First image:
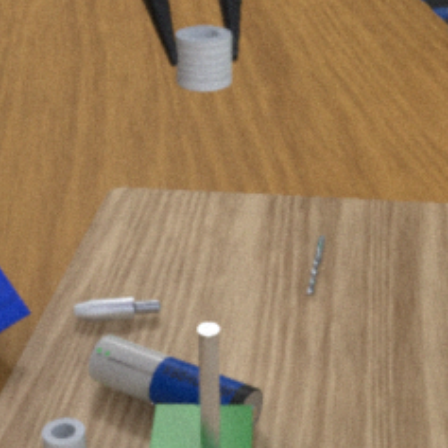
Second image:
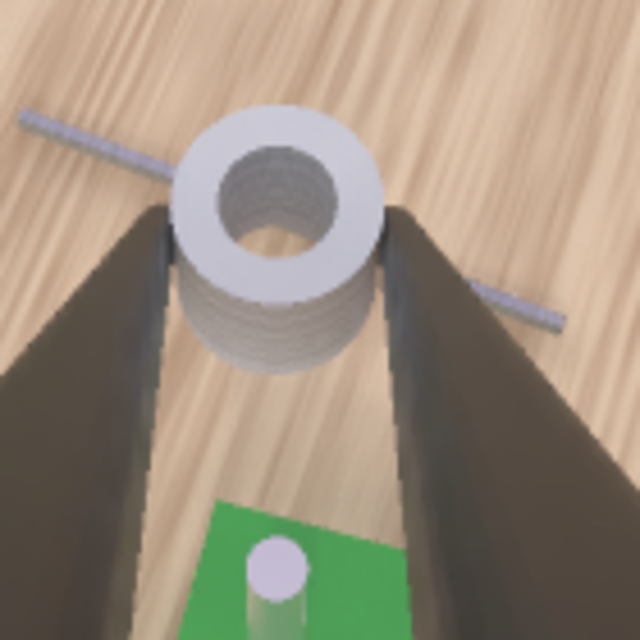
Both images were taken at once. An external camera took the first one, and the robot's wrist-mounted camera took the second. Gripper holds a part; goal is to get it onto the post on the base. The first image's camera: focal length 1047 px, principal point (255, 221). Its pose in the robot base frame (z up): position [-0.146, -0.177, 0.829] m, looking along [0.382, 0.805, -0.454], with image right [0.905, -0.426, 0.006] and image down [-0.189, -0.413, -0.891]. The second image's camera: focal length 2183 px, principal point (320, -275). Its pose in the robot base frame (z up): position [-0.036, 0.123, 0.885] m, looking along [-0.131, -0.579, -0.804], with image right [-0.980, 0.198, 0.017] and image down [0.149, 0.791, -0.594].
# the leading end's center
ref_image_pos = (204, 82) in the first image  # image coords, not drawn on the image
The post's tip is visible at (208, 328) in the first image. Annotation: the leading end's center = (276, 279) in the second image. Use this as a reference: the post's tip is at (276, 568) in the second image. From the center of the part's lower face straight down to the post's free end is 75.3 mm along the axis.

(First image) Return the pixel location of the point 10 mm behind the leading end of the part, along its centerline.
(203, 45)
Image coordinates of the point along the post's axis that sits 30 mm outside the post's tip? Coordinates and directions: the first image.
(207, 238)
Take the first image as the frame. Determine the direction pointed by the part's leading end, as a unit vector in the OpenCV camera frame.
[0.00, 0.89, 0.46]
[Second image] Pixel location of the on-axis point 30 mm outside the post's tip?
(277, 472)
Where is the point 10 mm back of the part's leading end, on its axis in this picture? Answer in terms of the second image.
(277, 220)
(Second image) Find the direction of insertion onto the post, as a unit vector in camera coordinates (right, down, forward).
[-0.02, 0.59, 0.80]
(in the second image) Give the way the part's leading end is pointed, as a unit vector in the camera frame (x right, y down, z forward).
[-0.02, 0.60, 0.80]
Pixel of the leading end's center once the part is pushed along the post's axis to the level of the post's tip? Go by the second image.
(275, 576)
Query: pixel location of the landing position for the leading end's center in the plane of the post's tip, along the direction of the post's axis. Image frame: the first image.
(208, 327)
